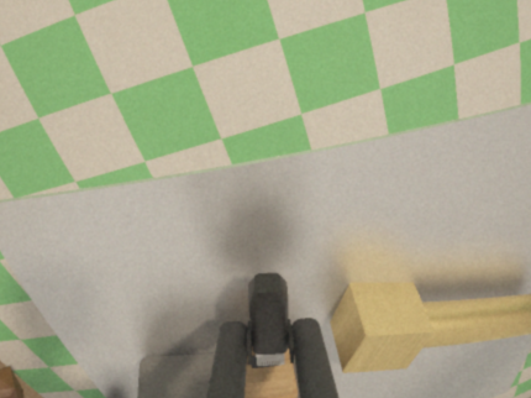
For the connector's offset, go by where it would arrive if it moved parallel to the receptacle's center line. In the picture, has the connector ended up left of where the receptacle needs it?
No
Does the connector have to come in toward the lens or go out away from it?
out
